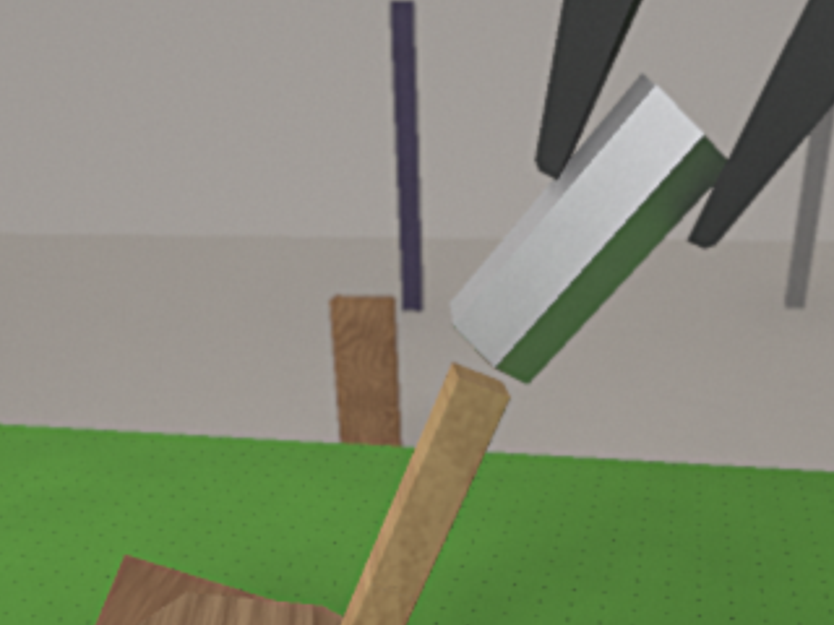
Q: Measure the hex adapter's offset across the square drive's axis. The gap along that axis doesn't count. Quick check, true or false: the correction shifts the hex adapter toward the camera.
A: True

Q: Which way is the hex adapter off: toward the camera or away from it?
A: Away from the camera, 7.3 mm.

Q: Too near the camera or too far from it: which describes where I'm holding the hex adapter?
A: Too far from it.

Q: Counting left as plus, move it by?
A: -1.2 mm

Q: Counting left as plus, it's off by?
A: 1.2 mm

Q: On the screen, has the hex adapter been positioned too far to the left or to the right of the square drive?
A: It has been positioned too far to the left.

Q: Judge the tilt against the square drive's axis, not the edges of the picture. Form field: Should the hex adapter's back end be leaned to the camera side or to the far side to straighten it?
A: The back end should be leaned 5° to the far side.

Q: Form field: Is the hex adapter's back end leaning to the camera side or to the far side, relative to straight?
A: The back end leans 5° to the camera side.

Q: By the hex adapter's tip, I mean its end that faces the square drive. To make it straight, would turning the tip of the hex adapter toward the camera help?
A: Yes

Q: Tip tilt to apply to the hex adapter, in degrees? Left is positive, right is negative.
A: -18°

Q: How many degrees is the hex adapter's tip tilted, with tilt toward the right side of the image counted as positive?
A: -18°
